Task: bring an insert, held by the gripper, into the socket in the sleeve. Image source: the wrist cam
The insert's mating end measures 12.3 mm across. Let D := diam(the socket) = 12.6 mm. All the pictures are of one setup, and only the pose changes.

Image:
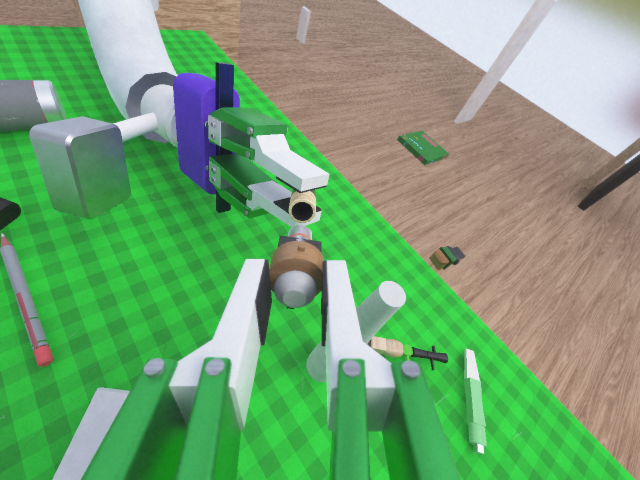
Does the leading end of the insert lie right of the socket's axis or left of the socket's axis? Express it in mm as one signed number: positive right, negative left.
0.0
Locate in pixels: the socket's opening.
[302, 211]

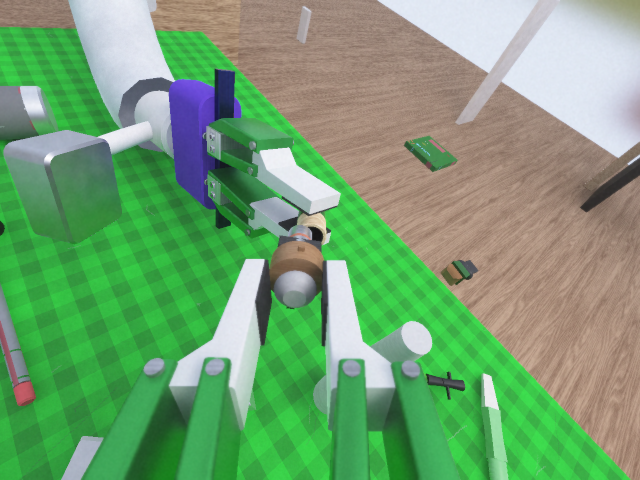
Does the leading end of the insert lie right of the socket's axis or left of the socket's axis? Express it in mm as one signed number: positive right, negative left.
-5.7
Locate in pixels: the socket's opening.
[311, 236]

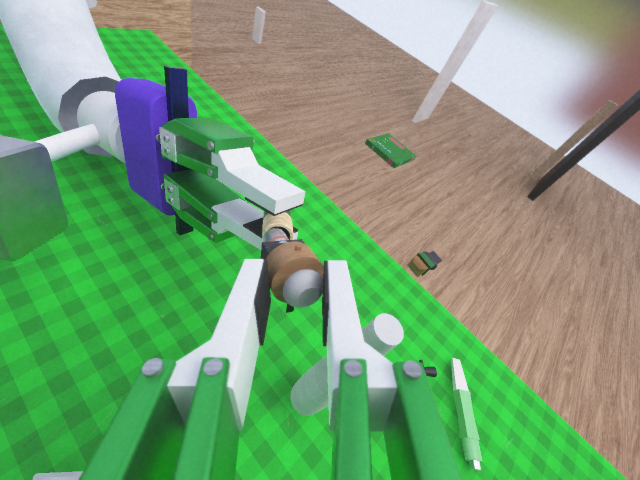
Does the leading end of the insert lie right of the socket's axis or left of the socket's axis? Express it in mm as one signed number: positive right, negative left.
-2.3
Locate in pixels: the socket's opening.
[277, 236]

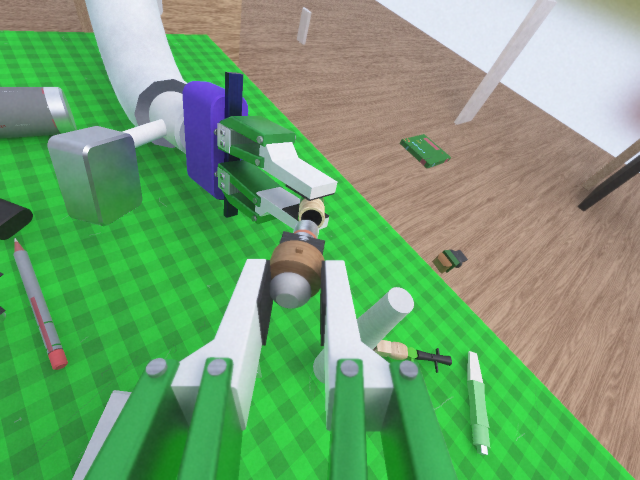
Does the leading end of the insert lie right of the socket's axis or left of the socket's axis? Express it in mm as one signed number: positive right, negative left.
-2.2
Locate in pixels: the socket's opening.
[311, 218]

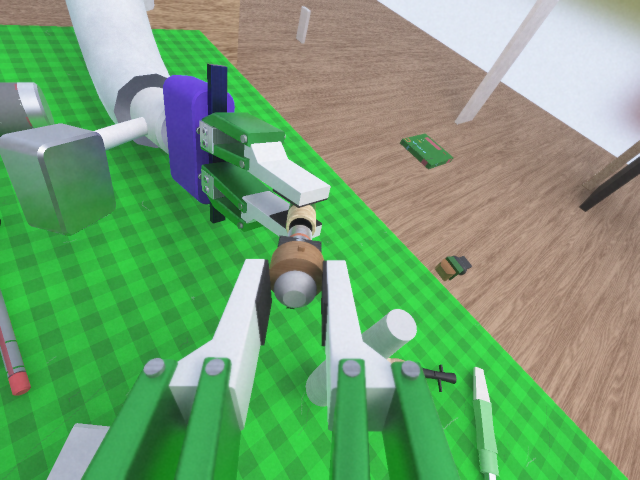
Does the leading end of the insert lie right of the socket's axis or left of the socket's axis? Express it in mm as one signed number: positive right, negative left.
0.0
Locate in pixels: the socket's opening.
[300, 228]
